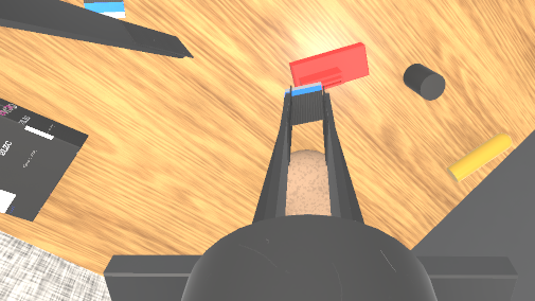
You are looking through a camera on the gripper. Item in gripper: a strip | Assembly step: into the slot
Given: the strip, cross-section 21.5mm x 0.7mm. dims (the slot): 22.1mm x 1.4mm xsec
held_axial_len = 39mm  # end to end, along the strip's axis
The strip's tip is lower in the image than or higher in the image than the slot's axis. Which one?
Higher

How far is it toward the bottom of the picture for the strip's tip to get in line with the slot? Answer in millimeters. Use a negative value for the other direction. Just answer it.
+13

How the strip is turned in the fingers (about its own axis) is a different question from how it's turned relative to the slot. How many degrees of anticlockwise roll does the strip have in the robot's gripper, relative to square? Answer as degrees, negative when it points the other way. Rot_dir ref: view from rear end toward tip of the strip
+13

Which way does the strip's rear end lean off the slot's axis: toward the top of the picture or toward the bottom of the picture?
Down

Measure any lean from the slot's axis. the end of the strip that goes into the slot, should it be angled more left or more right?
left

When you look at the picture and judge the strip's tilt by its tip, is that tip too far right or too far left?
The tip is too far right.

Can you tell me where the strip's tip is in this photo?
(303, 86)

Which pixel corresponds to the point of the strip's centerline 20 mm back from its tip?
(302, 103)

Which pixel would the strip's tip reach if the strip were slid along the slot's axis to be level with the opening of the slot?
(293, 71)

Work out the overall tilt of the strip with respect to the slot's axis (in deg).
16°
